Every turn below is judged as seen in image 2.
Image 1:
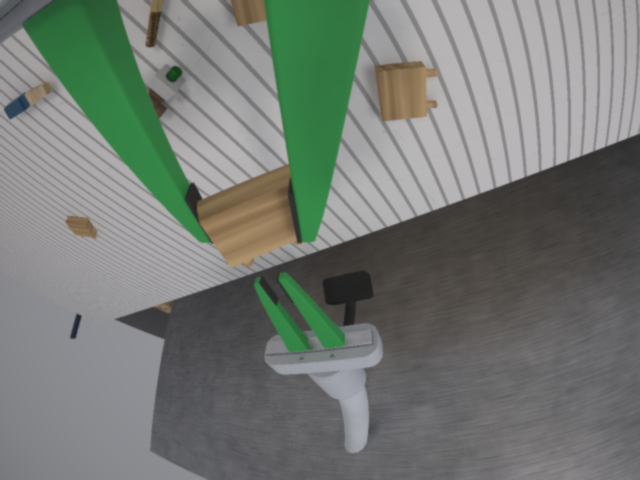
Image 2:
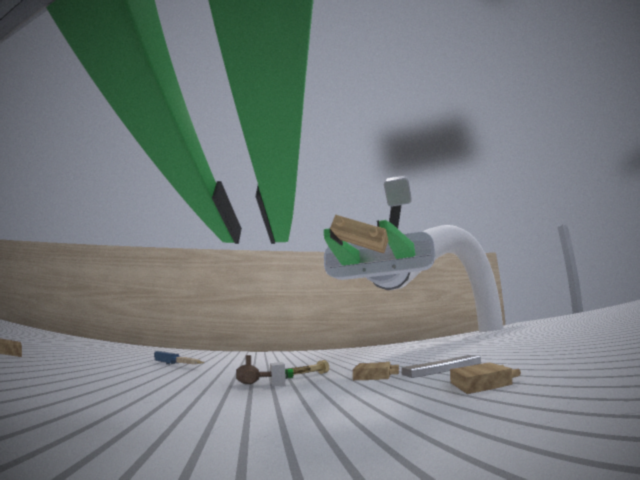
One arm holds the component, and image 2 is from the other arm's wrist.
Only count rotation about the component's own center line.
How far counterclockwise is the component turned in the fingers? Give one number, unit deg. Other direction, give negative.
-24
